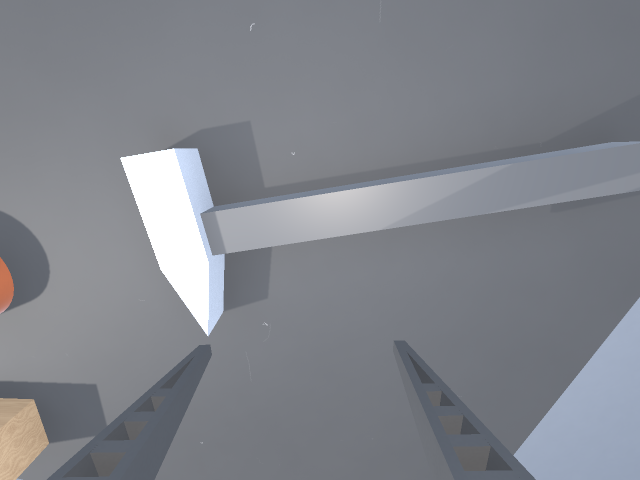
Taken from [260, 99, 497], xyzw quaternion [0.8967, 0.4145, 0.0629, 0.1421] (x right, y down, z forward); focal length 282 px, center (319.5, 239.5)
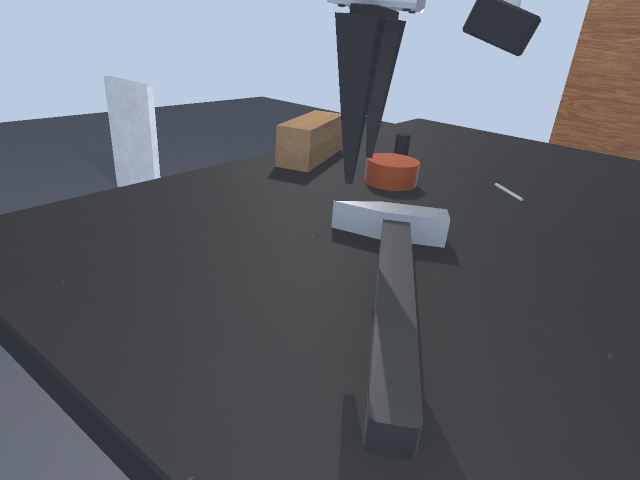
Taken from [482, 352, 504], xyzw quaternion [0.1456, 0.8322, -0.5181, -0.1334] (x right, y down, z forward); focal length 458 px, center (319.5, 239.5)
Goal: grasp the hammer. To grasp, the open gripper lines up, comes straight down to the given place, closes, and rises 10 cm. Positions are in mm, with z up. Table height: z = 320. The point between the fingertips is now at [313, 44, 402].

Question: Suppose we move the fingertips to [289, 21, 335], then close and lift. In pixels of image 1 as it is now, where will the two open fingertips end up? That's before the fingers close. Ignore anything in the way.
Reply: [198, 271] and [314, 268]

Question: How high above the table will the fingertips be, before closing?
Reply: 15 mm

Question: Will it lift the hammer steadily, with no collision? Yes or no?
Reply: No
